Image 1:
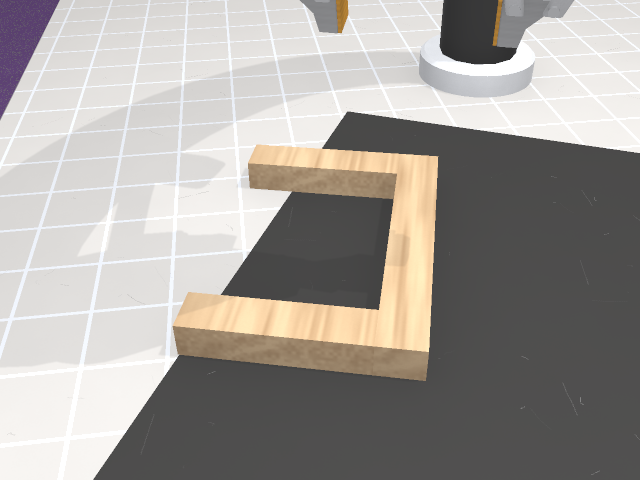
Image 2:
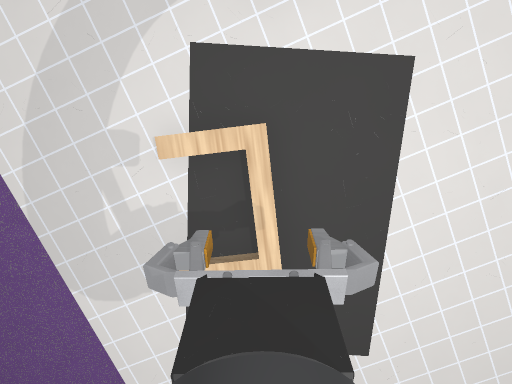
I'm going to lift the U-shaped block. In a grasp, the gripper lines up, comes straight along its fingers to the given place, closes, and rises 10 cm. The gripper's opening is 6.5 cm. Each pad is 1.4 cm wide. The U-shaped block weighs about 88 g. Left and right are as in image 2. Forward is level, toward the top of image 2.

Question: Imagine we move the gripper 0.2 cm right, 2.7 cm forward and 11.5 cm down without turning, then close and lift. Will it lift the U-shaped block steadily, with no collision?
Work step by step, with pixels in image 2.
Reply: Open fingertips: [230, 176] and [291, 175]
Their height above the table: 1.0 cm
Way in: clear.
The fingers overlap it by 1.0 cm from their tips.
Width at the pads: 2.4 cm
Once gripped, the pads press on it about 5° from head-on.
Weight: about 88 g
Center of mass: [236, 206]
The pads can hold that.
Answer: Yes.

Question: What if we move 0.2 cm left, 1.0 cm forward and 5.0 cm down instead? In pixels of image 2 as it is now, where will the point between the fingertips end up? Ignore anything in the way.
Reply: [257, 206]

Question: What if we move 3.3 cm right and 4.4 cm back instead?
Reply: [306, 296]

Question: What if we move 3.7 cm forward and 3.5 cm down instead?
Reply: [259, 176]

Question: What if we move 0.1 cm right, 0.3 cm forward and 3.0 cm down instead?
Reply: [260, 220]

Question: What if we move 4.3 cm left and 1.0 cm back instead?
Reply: [197, 251]

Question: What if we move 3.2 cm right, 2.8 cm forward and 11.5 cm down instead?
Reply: [289, 175]

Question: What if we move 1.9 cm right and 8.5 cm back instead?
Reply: [286, 347]

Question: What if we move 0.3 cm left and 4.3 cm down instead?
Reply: [255, 220]
